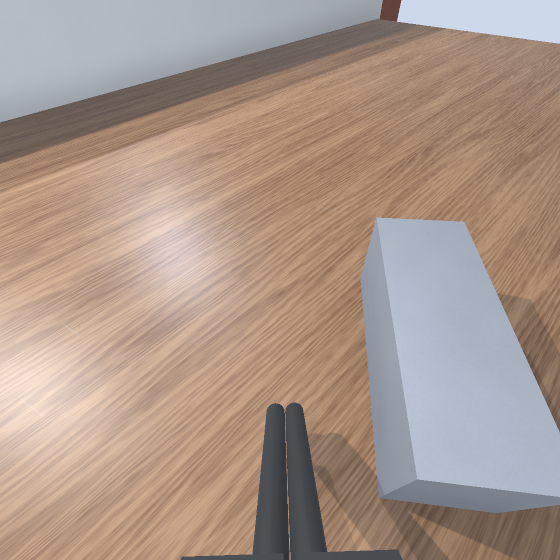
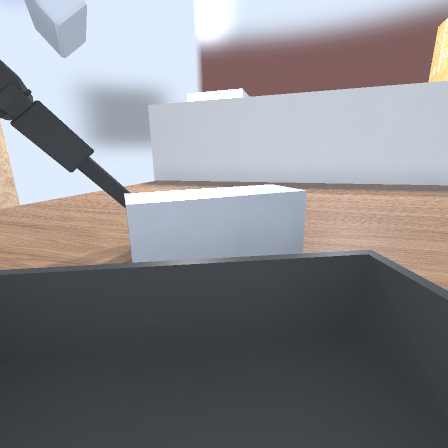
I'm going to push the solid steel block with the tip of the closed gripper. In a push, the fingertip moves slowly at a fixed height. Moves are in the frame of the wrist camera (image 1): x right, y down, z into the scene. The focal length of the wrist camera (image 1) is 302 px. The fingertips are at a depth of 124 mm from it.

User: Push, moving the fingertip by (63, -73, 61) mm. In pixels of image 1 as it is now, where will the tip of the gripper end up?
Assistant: (385, 252)

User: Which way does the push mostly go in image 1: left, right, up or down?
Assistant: up

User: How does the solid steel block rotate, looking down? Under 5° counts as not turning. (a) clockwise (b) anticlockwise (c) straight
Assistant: a
